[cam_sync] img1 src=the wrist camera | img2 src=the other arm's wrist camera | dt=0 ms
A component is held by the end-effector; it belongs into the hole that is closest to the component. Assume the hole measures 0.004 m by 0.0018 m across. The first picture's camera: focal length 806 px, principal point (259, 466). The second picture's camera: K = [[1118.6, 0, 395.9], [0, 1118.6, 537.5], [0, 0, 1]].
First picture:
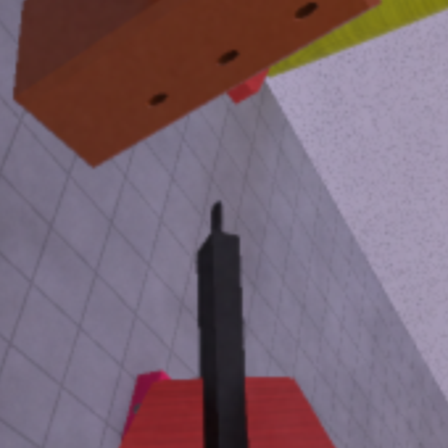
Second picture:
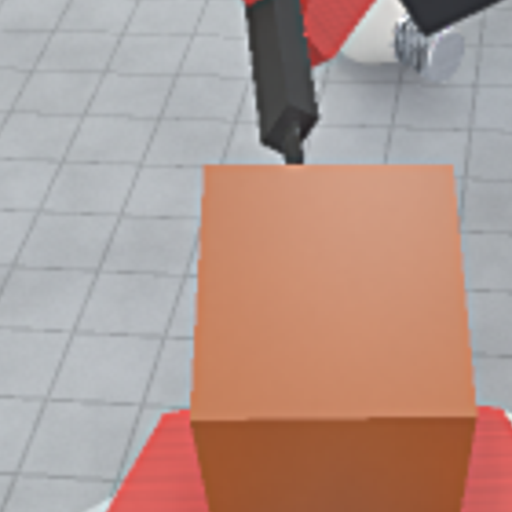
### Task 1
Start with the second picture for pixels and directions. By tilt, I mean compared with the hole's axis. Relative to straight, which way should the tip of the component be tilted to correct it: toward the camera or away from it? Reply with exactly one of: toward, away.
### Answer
away
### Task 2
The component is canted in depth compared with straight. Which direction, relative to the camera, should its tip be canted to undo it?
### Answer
Away from the camera
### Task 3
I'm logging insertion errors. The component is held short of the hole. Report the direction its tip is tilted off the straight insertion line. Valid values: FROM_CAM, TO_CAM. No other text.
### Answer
TO_CAM
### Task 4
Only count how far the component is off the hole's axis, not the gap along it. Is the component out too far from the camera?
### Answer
Yes
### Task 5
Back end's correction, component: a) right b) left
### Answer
a
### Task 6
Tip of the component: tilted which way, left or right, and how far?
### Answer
5° to the right
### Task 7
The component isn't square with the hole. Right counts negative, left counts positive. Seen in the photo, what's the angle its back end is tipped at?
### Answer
5°
